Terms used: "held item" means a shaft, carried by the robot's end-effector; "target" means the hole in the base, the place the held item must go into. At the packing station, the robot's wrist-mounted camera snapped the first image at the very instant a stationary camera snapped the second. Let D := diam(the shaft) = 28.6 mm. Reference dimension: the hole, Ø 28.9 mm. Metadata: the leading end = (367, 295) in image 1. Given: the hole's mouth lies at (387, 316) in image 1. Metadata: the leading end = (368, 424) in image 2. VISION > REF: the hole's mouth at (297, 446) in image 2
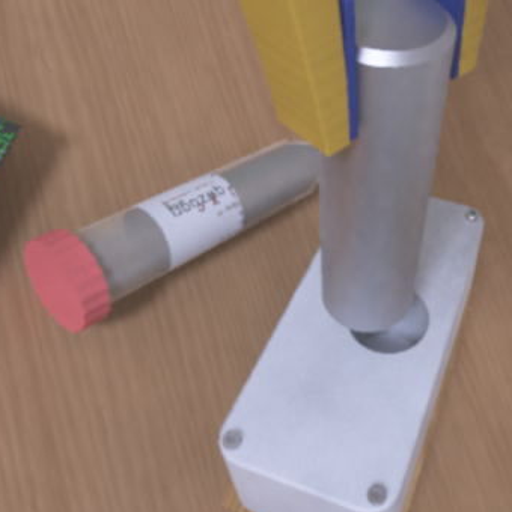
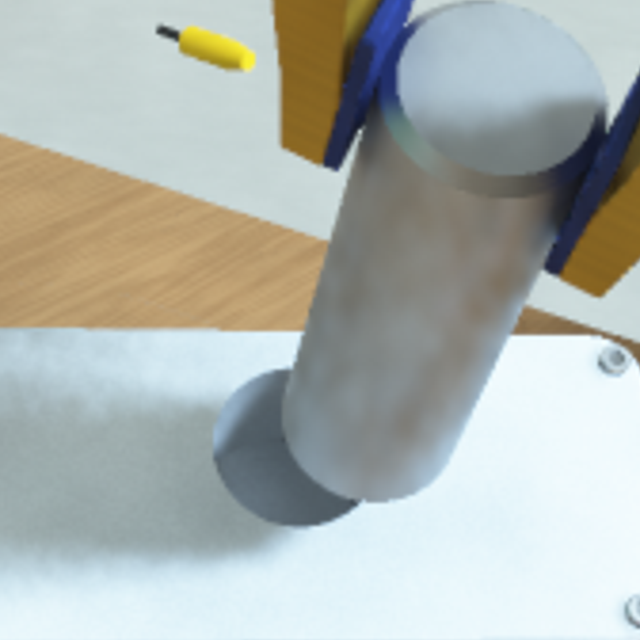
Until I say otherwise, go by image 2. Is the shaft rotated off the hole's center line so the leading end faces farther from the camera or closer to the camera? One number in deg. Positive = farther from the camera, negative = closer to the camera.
-2
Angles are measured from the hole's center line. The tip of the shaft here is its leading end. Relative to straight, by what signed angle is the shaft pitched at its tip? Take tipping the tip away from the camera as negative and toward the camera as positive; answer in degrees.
+2°
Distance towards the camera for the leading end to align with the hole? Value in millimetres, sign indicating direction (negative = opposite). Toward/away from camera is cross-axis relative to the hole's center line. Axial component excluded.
-1.2
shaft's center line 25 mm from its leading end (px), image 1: (370, 246)
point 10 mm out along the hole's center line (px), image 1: (388, 300)
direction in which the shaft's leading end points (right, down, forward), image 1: [-0.05, 0.69, 0.73]
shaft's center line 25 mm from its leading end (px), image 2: (394, 356)
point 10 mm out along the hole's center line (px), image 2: (304, 424)
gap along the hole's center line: 21.9 mm
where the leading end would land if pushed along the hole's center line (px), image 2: (349, 472)
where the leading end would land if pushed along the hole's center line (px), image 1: (366, 333)
